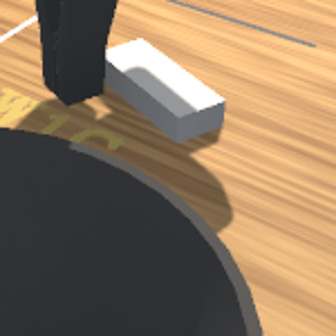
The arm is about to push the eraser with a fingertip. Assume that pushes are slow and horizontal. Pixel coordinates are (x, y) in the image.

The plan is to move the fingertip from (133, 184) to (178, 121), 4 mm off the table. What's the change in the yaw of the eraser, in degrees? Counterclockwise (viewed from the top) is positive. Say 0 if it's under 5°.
24
